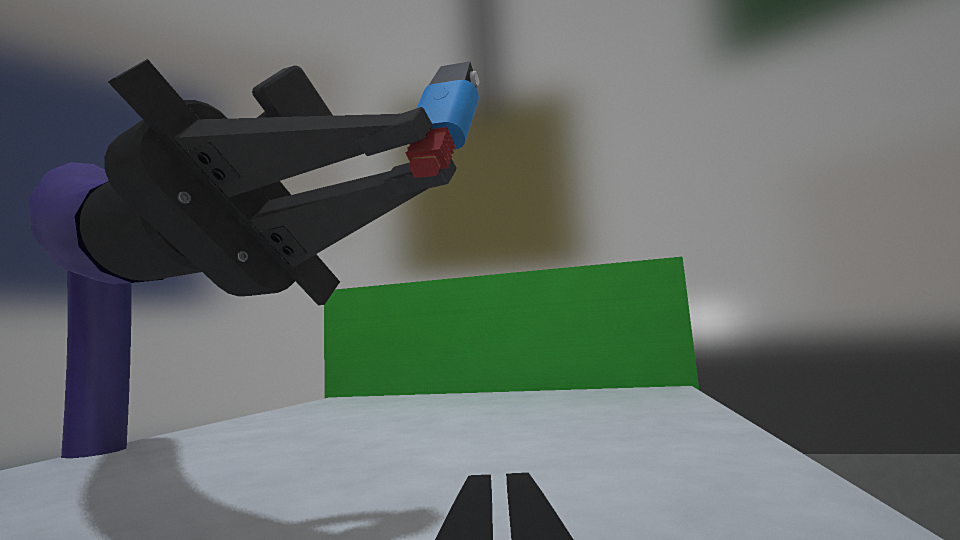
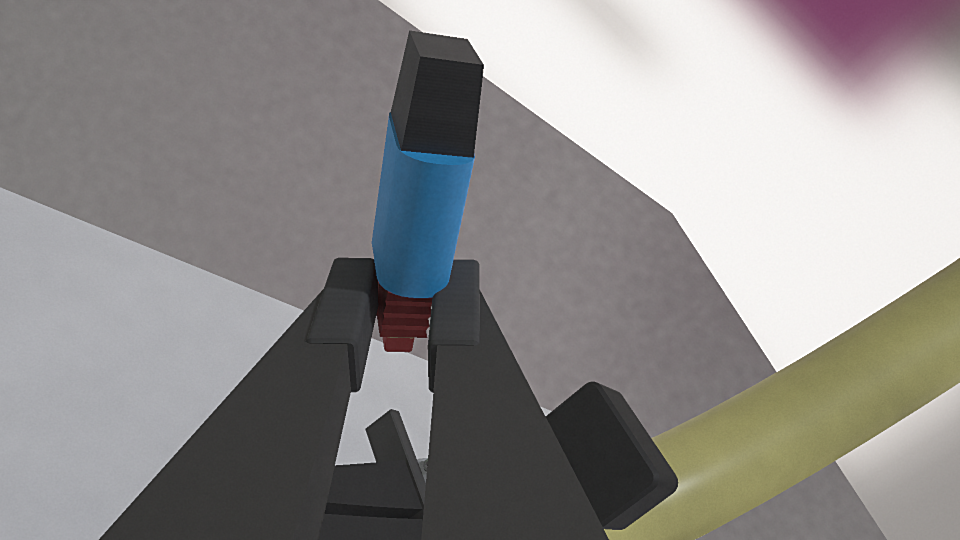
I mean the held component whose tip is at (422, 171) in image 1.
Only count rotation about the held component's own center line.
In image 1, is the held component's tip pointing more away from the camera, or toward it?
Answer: Toward
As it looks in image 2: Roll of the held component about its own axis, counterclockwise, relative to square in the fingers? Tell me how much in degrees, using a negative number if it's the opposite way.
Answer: 12
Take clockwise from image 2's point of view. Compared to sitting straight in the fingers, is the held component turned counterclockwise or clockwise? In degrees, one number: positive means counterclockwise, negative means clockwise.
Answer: 12
